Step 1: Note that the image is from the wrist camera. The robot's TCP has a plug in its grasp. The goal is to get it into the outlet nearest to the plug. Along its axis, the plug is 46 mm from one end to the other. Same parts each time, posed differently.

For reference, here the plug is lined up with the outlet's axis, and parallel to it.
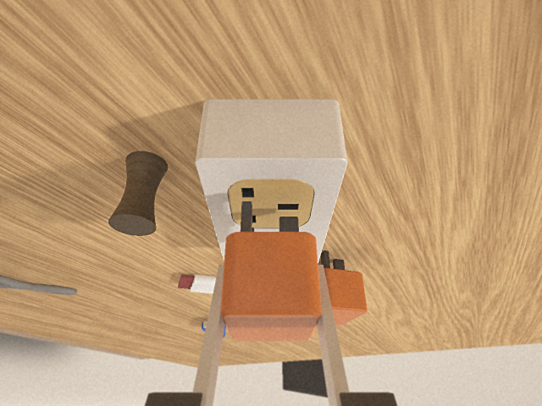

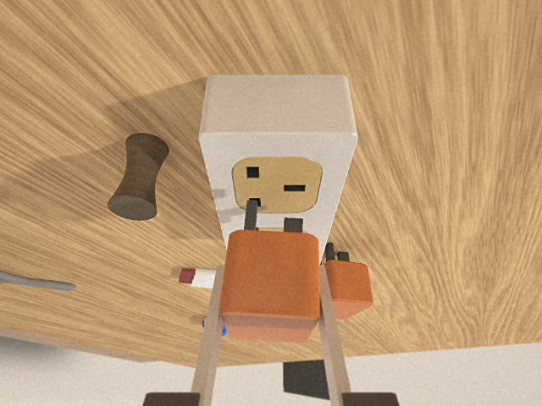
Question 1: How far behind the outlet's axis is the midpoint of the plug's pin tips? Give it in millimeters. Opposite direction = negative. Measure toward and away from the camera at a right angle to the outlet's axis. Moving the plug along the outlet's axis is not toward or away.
9.5
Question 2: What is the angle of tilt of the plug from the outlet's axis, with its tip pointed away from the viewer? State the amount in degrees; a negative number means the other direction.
0
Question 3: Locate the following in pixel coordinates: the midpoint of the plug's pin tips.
[275, 218]
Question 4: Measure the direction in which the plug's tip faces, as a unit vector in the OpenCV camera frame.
[0.06, -0.84, 0.54]

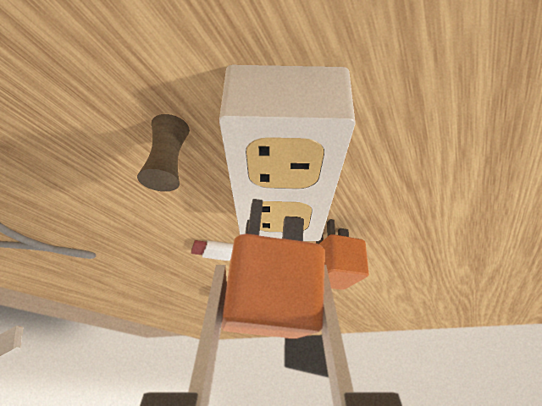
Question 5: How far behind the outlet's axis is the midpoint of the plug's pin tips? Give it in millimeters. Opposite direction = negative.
-7.4
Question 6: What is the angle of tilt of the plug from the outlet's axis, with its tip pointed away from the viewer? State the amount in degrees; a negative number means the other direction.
-5
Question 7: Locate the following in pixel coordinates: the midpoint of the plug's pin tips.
[276, 215]
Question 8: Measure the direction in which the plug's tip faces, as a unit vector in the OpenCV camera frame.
[0.09, -0.90, 0.42]

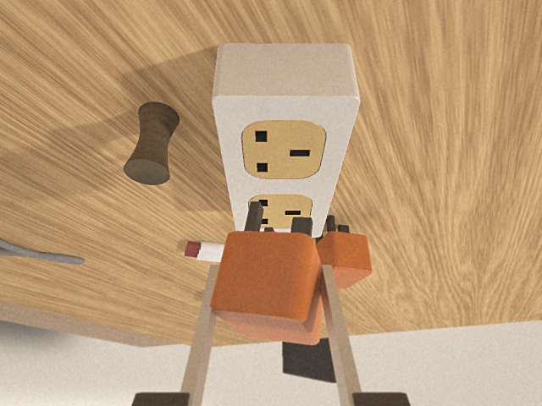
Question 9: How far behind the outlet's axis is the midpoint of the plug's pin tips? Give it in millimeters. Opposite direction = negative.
8.6
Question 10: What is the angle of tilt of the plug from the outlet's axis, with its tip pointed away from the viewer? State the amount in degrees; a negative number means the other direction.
1
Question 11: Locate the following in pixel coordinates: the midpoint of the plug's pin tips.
[285, 218]
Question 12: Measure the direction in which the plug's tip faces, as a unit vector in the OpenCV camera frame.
[0.16, -0.85, 0.50]

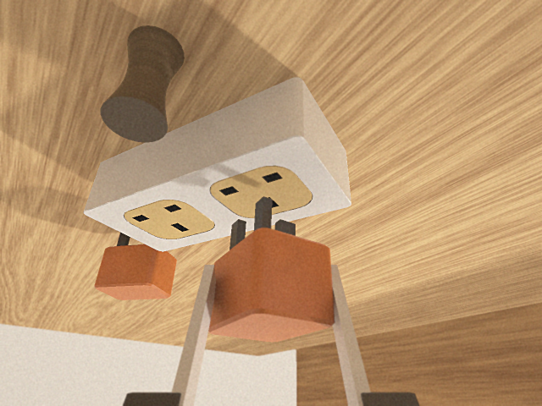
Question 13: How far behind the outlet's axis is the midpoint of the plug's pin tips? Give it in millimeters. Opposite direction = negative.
-0.8
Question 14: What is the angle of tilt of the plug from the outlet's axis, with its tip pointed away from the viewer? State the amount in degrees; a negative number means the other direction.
0
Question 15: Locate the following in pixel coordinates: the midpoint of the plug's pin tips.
[270, 218]
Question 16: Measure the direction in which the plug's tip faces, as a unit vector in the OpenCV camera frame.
[0.03, -0.86, 0.52]

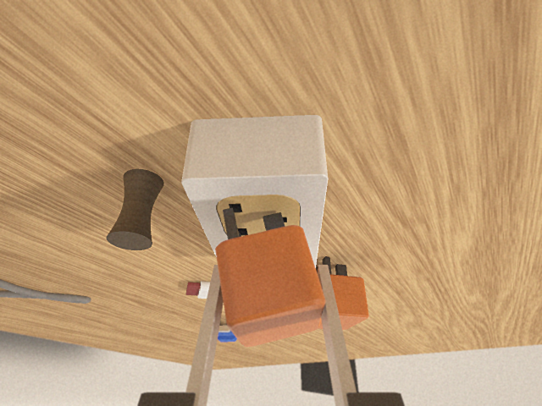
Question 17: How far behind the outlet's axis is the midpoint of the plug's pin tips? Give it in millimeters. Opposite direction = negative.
-6.8
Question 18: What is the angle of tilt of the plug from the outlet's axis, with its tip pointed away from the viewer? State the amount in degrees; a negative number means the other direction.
1
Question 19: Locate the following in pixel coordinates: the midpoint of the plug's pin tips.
[254, 219]
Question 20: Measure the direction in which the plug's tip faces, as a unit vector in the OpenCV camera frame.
[-0.22, -0.82, 0.52]

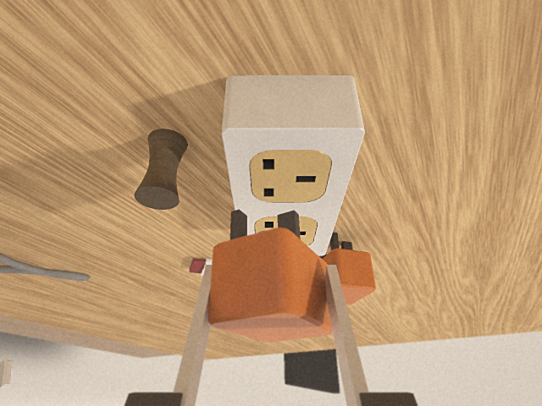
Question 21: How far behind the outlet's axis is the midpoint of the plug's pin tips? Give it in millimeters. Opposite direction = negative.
-0.8
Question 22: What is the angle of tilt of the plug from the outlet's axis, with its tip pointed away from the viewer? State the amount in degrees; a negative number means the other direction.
0
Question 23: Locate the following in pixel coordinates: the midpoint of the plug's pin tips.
[272, 218]
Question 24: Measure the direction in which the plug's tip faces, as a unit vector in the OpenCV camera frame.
[-0.02, -0.85, 0.52]

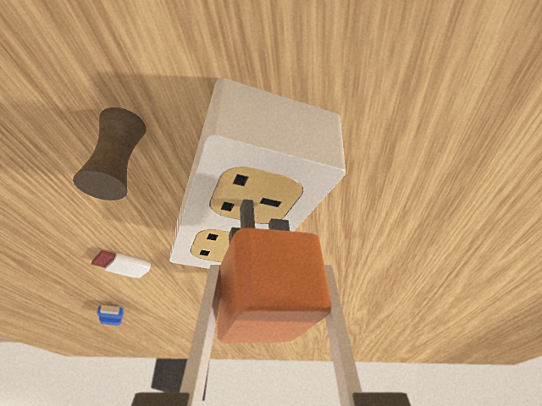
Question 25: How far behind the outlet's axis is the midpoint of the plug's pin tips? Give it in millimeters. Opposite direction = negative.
1.3
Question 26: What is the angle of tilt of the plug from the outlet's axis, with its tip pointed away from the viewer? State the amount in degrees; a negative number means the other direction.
1
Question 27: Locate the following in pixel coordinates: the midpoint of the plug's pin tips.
[261, 219]
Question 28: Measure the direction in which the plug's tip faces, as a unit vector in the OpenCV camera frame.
[-0.08, -0.83, 0.55]
